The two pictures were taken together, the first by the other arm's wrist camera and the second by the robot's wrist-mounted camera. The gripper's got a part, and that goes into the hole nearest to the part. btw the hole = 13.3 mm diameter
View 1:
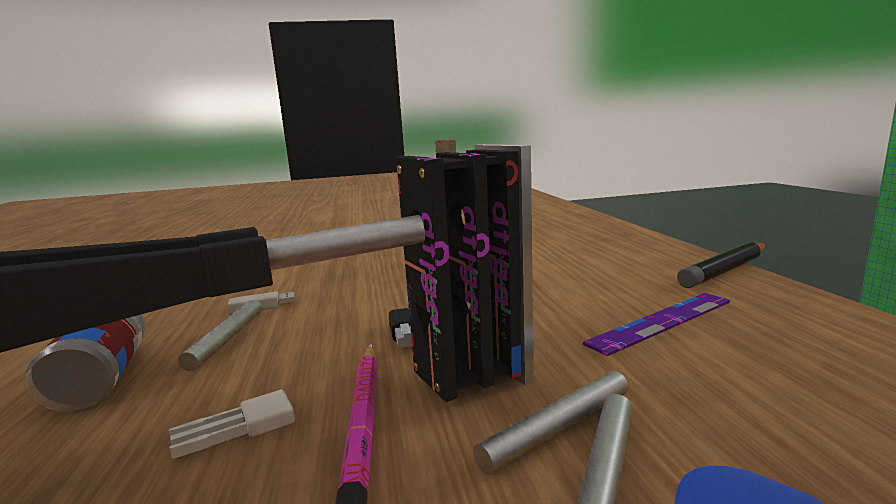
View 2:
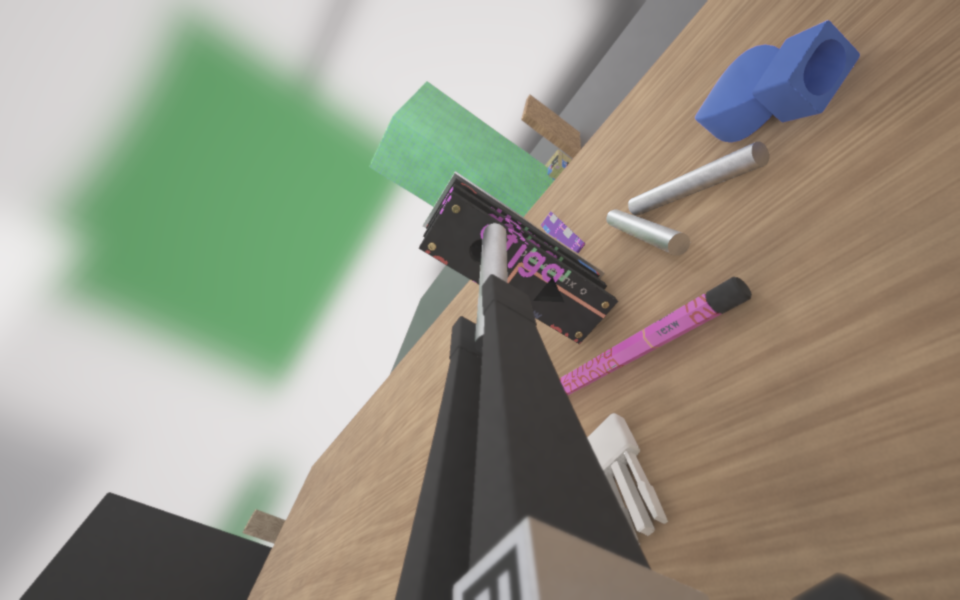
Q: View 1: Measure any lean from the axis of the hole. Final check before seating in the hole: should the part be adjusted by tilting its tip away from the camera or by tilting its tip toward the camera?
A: It should be adjusted by tilting its tip 10° away from the camera.

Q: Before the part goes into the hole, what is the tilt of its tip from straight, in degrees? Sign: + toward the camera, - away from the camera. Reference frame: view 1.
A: +10°

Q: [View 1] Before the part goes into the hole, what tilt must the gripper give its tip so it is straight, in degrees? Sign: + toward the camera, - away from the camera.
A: -10°

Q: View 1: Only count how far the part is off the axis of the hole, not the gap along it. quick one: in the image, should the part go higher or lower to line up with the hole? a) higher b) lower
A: a

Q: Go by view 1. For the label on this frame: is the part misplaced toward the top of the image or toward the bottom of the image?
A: Bottom

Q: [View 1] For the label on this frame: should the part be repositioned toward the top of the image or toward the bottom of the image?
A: Top

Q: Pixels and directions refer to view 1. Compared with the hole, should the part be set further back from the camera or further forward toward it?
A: Further back
